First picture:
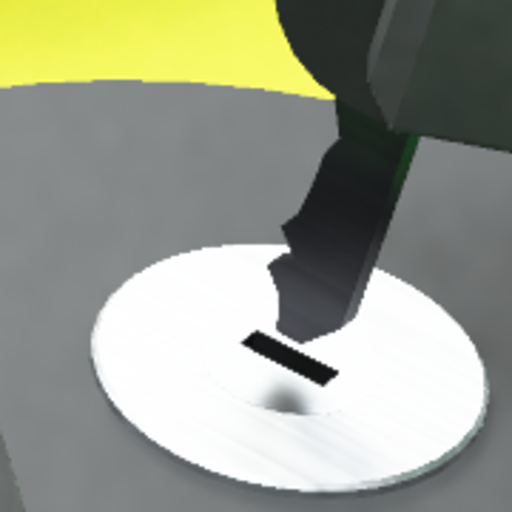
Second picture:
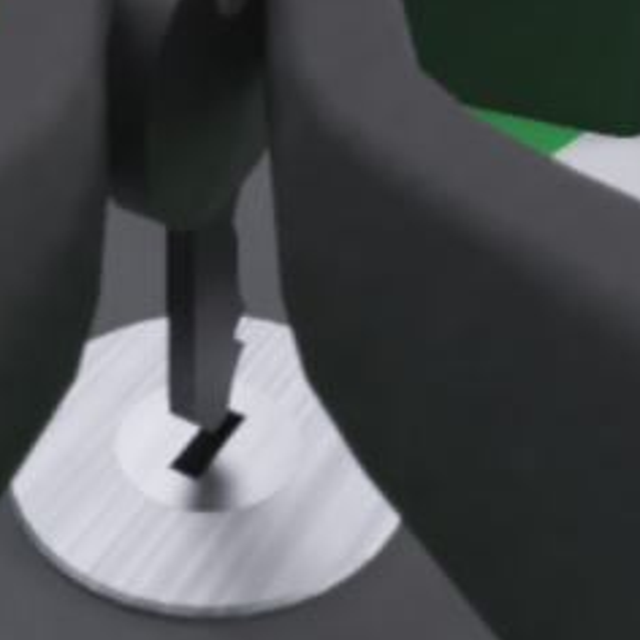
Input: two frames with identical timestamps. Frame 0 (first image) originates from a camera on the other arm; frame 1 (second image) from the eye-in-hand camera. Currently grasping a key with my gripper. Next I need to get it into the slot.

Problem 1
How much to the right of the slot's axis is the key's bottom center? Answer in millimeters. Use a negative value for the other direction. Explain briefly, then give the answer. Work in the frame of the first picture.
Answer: Bottom at (296, 332), slot at (289, 358)
Gap along the axis ≈ 2.5 mm
Pushed straight in, it lands at (290, 359)
Its miss has a component of 0.9 px to the right
Scale that way ≈ 14.0 px/mm
Offset = 0.9 / 14.0 = 0.1 mm
Answer: 0.1
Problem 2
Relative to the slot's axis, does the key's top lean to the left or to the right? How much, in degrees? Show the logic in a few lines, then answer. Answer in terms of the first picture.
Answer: Bottom at (296, 332)
10 mm back along its center line: (333, 223)
If it were straight, that would be at (322, 221)
The difference has a component of 11.0 px to the right
At about 14.6 px/mm, that's 11.0 / 14.6 = 0.8 mm
Its top leans asin(0.8 / 10) = 5° that way, so its bottom points to the left
Answer: right, 5°
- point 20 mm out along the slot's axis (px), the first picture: (342, 132)
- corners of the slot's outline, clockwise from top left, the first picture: (237, 344), (256, 329), (341, 372), (323, 388)
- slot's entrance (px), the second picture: (208, 442)
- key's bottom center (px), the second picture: (207, 416)
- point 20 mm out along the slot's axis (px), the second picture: (210, 209)
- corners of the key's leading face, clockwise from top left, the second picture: (202, 400), (228, 412), (213, 432), (186, 420)
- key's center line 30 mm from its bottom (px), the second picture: (210, 54)
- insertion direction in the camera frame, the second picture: [-0.01, 0.87, 0.49]
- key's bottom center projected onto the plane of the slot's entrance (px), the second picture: (207, 442)
